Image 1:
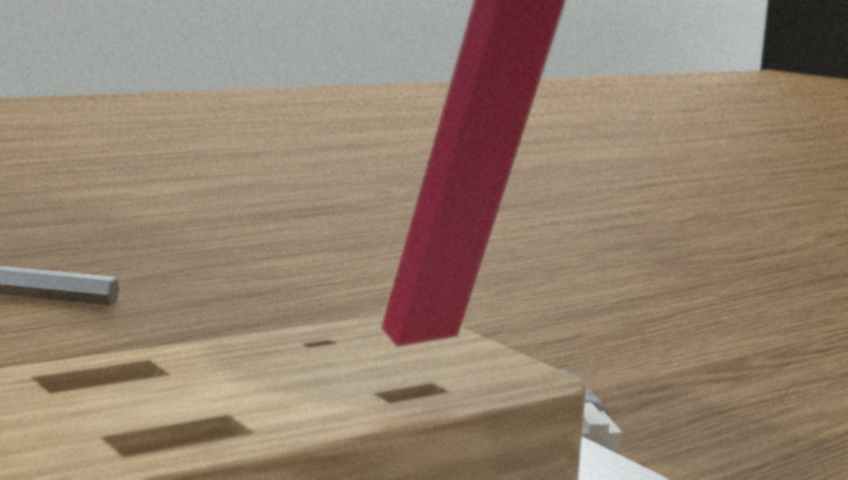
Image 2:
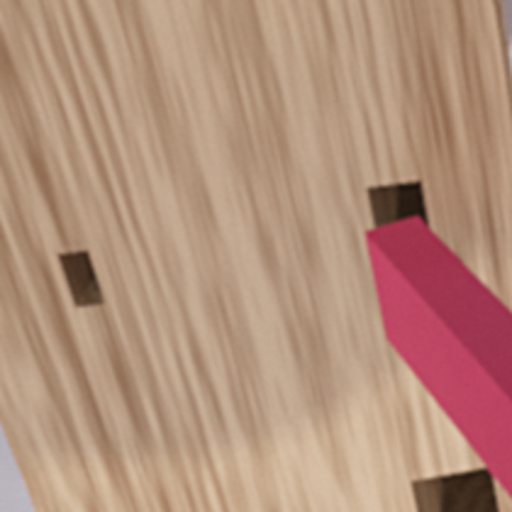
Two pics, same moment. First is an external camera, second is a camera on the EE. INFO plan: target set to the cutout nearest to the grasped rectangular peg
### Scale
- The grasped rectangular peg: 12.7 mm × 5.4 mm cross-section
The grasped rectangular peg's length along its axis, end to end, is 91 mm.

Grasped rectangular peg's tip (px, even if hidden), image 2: (398, 274)
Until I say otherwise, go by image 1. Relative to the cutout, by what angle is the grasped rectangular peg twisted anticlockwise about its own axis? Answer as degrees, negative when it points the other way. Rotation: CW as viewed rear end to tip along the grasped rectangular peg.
-0.3
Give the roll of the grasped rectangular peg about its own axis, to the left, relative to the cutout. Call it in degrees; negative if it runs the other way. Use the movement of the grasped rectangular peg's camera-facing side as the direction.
0.3
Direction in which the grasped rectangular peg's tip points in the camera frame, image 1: [-0.24, 0.83, 0.51]
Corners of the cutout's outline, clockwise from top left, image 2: (366, 187), (421, 180), (440, 282), (387, 290)
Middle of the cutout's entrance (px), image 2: (404, 236)
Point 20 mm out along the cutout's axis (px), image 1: (417, 282)
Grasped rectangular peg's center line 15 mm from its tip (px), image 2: (454, 338)
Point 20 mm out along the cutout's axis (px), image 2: (395, 329)
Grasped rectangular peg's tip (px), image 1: (418, 336)
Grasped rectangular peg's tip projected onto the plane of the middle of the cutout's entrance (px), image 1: (415, 392)
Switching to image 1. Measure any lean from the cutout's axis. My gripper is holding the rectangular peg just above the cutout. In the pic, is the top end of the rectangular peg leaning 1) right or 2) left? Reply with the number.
1
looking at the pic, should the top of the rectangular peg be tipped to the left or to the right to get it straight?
left
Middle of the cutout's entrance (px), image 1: (411, 392)
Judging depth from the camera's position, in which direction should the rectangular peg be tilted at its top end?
Away from the camera's position
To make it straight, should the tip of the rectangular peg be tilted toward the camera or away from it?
The tip should be tilted 18.7° toward the camera.
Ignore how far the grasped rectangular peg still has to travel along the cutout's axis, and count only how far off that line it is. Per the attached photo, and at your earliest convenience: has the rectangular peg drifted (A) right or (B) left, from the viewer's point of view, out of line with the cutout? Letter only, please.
A
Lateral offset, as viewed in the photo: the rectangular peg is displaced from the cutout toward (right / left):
Right
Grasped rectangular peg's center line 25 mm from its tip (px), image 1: (455, 215)
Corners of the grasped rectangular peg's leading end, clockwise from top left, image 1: (386, 334), (438, 325), (449, 337), (397, 347)
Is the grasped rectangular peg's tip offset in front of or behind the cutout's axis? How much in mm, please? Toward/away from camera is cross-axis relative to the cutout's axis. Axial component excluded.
0 mm
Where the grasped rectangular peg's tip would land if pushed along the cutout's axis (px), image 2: (402, 230)
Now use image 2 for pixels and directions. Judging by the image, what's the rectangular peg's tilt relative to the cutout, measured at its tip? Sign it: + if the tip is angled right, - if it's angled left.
-21.3°
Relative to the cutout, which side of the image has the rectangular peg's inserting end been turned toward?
Left
